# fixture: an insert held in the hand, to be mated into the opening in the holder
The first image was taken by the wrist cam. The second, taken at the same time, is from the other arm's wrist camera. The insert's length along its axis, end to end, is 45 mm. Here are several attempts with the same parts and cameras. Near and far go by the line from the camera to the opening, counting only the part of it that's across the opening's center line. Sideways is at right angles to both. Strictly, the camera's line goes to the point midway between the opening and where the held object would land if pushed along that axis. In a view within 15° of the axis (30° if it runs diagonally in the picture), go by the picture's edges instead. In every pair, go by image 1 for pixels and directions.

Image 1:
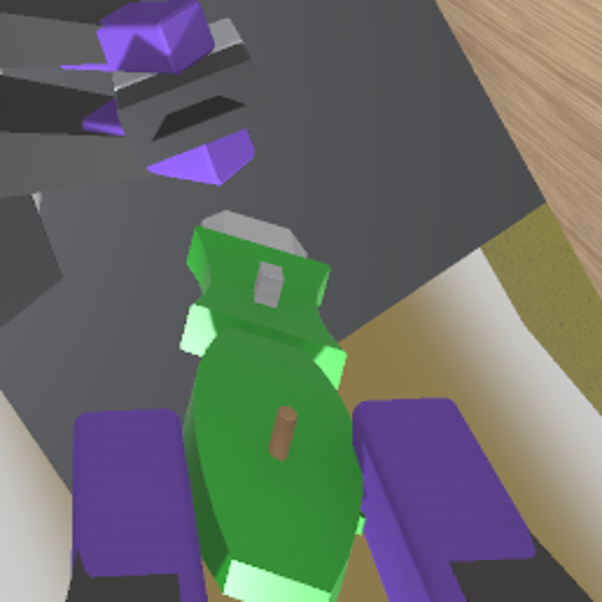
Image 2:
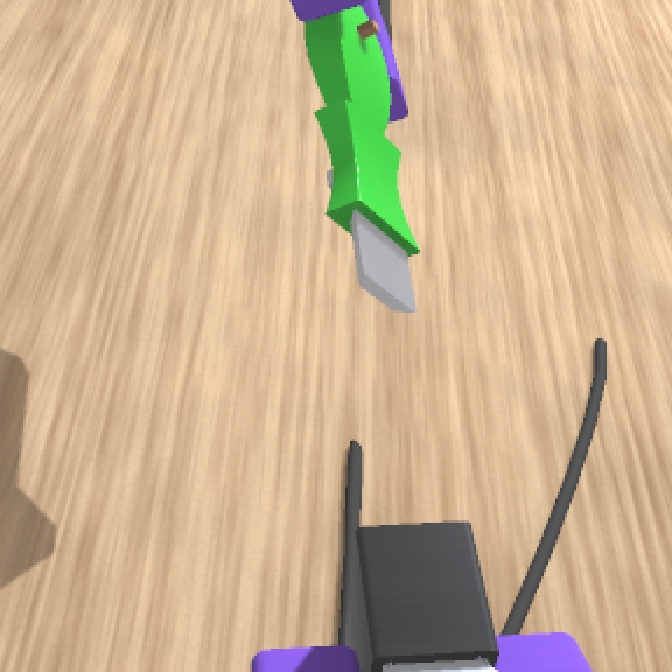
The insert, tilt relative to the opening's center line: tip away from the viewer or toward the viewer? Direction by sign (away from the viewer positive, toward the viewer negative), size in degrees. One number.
0
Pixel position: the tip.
(255, 226)

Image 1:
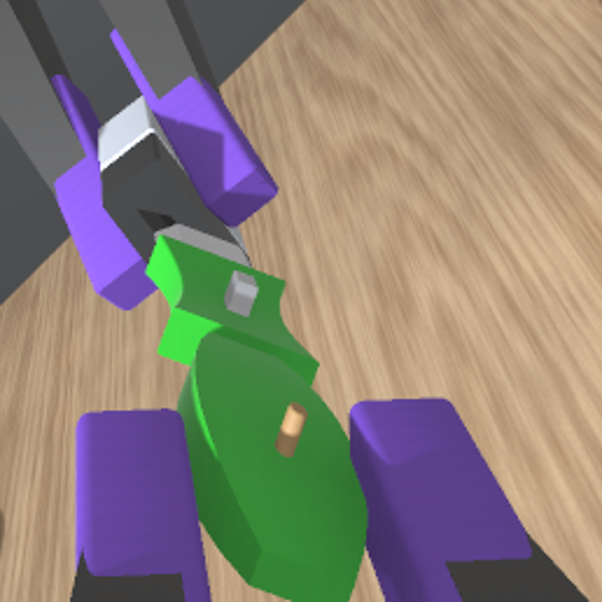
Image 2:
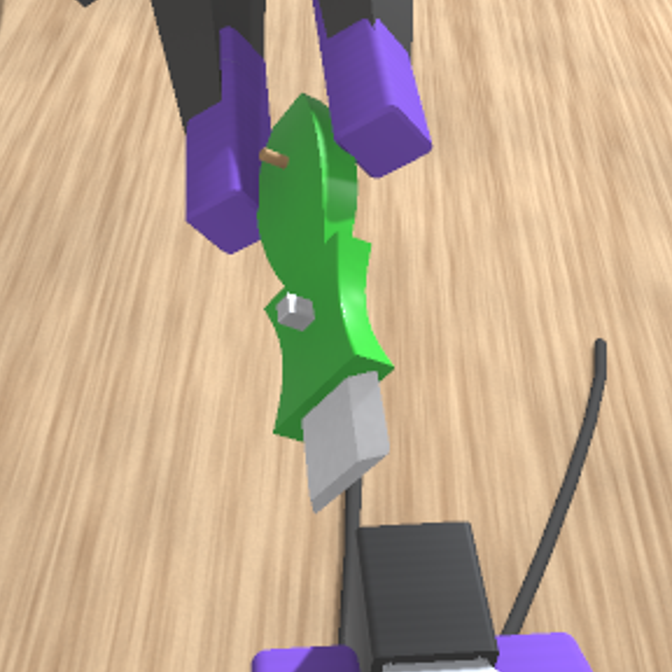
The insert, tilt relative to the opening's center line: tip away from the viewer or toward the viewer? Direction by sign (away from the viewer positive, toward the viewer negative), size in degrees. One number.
0
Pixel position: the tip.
(206, 242)

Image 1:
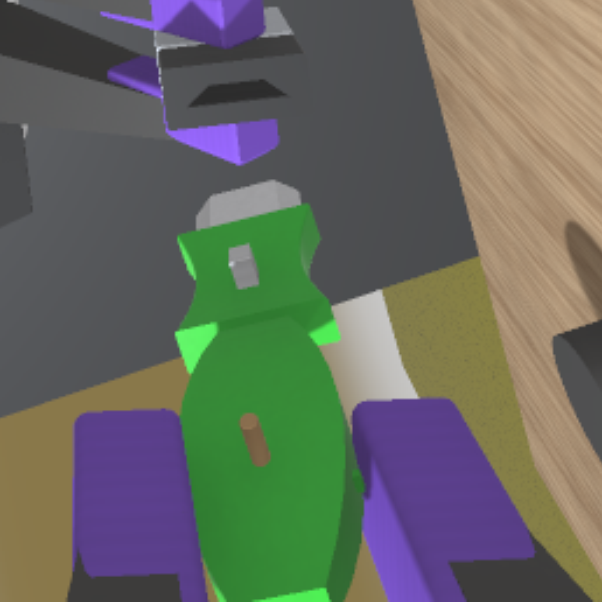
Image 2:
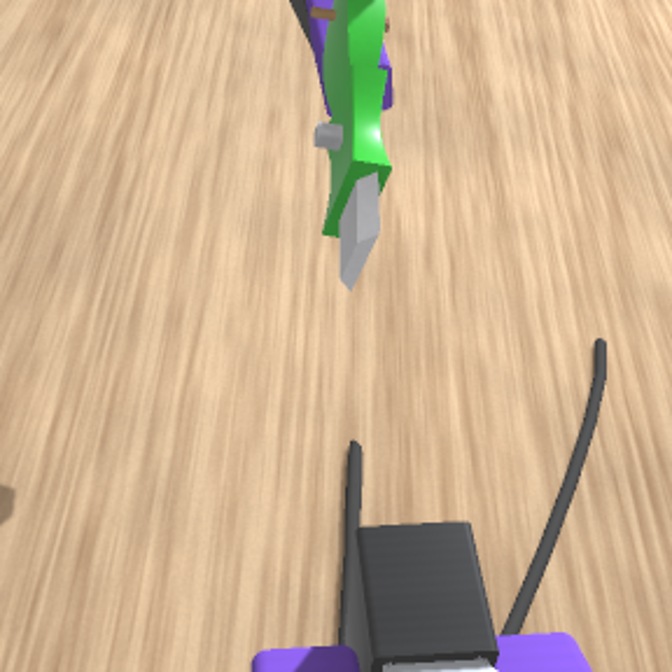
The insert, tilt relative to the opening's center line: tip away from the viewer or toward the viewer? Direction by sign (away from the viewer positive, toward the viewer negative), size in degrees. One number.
-5
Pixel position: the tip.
(244, 194)

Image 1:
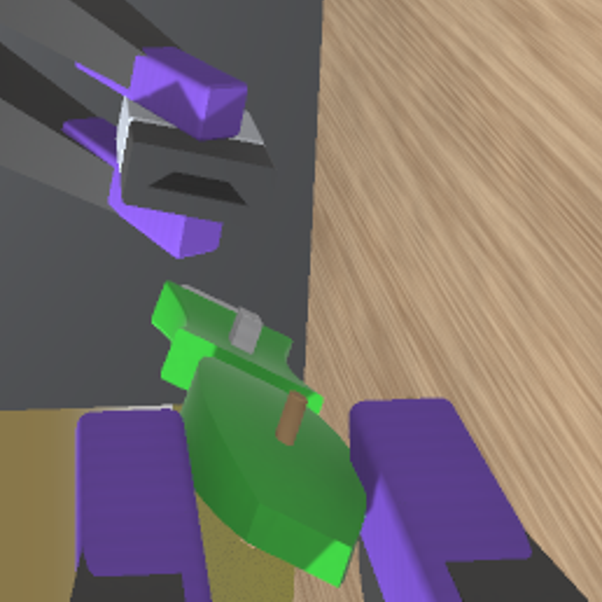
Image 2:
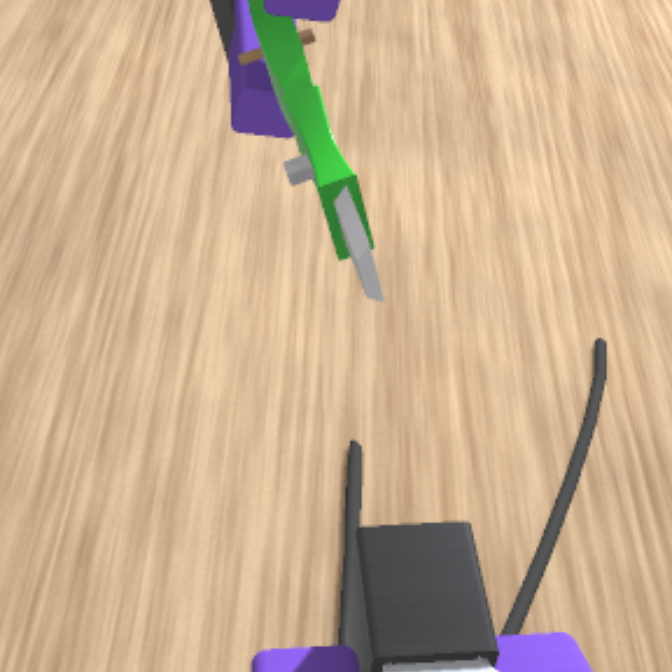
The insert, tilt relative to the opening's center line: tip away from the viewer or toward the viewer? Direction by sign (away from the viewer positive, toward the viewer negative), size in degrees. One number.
+11
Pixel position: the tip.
(212, 306)

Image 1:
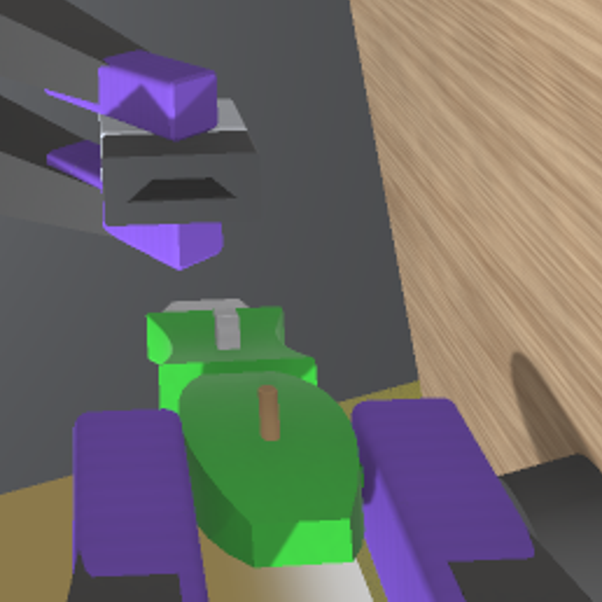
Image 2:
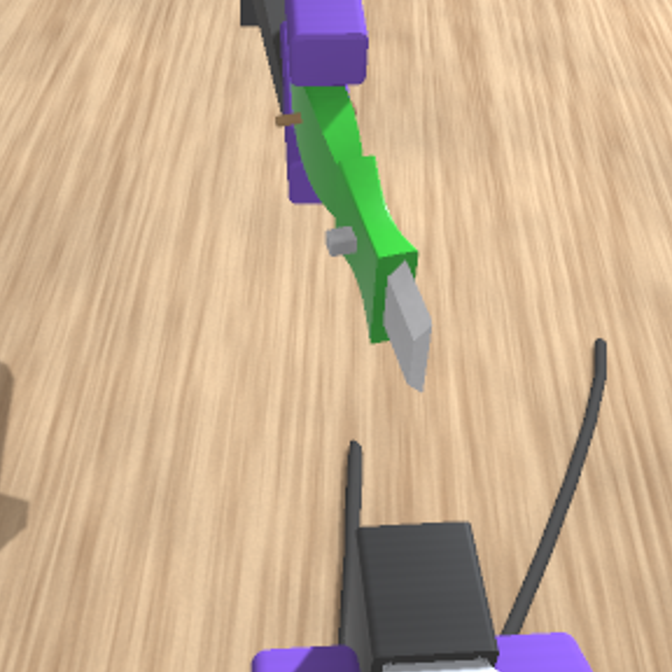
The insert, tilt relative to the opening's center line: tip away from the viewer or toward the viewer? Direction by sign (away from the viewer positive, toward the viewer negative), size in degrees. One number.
+9
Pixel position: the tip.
(205, 308)

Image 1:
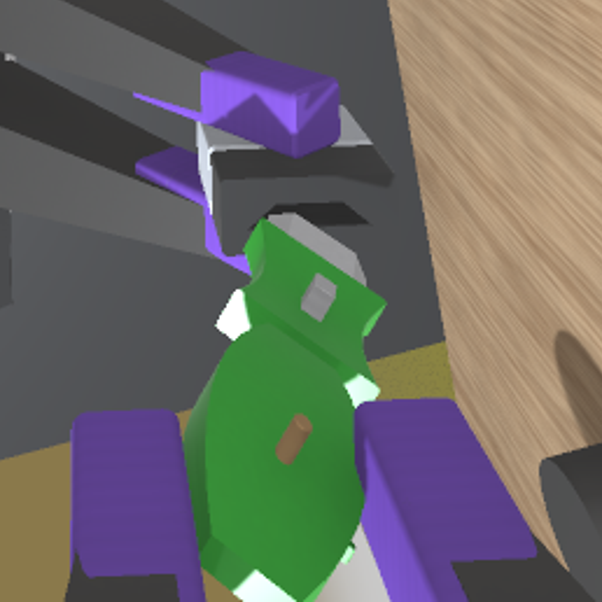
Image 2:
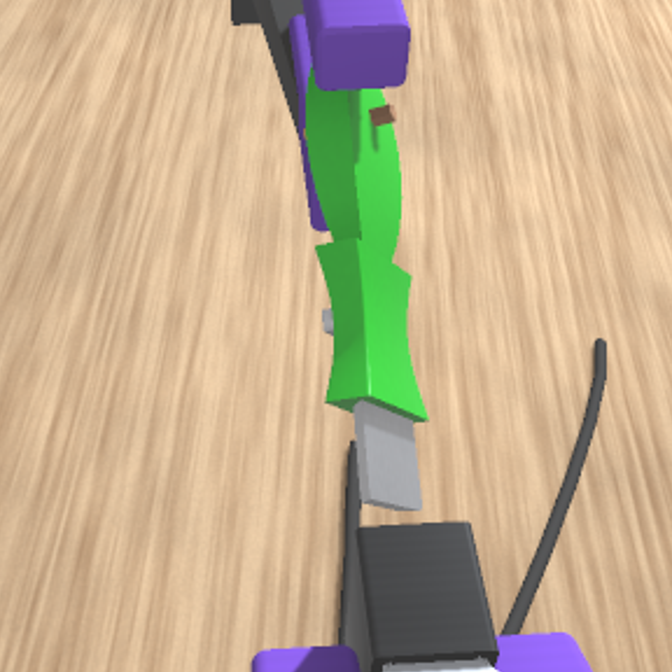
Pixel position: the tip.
(321, 239)
